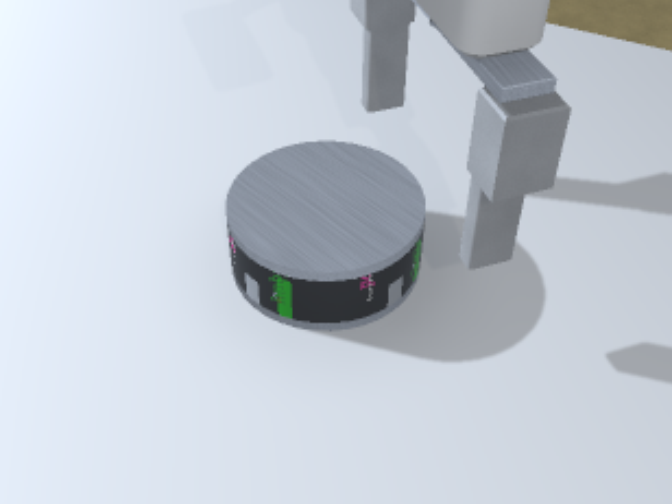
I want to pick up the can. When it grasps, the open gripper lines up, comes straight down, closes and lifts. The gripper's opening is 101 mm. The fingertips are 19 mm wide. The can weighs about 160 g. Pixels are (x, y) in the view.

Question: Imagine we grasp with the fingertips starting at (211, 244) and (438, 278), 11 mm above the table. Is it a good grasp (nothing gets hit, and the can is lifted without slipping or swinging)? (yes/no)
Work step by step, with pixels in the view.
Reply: Way in: clear.
The fingers overlap it by 24 mm from their tips.
Width at the pads: 84 mm
Once gripped, the pads press on it about 10° from head-on.
Weight: about 160 g
Center of mass: (326, 231), 12 mm horizontally from the middle of where it's gripped
The pads can hold that.
Answer: yes
